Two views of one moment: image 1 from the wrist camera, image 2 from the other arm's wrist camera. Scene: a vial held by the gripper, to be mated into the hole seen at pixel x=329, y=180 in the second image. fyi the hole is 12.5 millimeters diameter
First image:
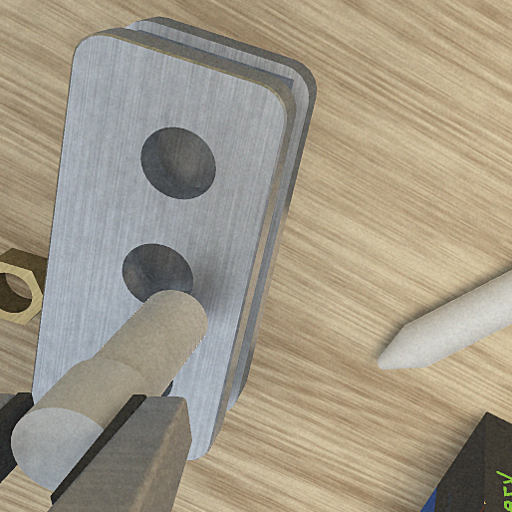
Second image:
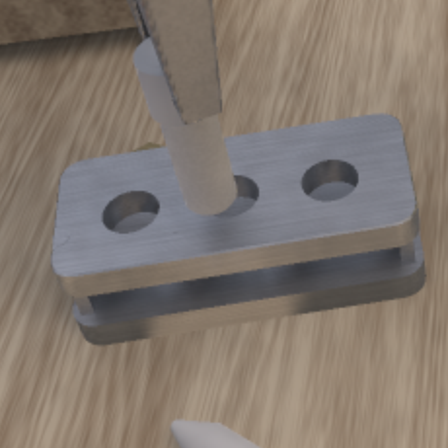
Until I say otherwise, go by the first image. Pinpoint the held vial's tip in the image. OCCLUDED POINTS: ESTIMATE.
(177, 316)
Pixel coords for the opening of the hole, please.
(178, 163)
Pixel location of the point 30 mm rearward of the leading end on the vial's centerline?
(95, 414)
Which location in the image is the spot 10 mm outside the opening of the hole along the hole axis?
(154, 181)
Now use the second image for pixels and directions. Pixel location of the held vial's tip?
(211, 197)
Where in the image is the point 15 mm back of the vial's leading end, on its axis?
(196, 145)
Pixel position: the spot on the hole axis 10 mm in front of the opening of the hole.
(323, 146)
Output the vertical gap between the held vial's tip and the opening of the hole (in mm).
6.7 mm
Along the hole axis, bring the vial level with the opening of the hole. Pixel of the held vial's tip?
(218, 219)
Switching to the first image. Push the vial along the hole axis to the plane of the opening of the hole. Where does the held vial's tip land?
(191, 300)
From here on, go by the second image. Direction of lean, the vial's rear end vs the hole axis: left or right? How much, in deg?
0 deg
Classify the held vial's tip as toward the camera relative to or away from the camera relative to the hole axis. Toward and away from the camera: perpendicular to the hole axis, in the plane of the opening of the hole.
Toward
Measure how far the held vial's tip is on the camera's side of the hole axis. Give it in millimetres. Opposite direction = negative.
3.5
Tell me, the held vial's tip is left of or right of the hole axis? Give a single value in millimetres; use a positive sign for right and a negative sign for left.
-24.9
